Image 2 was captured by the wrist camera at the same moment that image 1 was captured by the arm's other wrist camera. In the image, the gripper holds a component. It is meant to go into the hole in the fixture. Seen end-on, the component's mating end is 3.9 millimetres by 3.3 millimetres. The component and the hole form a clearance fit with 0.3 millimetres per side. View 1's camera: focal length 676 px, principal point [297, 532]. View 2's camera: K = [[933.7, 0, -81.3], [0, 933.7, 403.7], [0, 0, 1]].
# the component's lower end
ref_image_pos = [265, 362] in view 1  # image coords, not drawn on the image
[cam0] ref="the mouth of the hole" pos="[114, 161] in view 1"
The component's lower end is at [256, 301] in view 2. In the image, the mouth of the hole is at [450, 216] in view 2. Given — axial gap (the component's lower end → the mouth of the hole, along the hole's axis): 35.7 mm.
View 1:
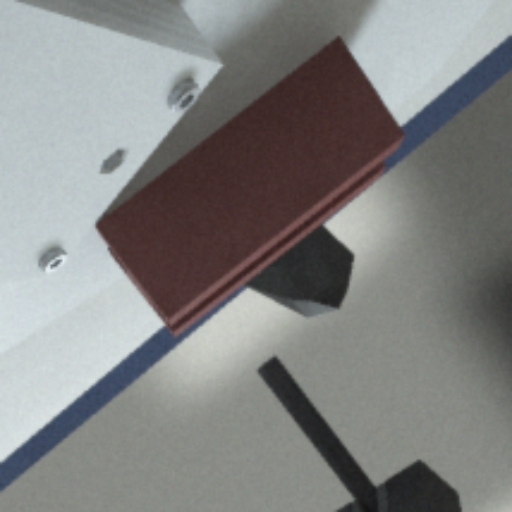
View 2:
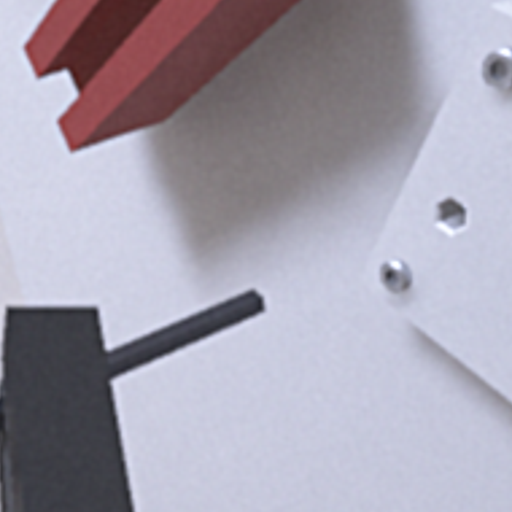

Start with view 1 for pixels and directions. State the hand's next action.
It's lined up and straight, so push it straight in.
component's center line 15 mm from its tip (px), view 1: [324, 439]
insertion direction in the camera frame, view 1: [-0.61, -0.77, -0.17]
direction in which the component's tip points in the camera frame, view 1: [-0.61, -0.77, -0.17]
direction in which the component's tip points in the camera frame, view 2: [0.88, -0.37, 0.31]
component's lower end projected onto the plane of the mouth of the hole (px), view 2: [452, 217]
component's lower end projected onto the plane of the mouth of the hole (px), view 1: [113, 161]
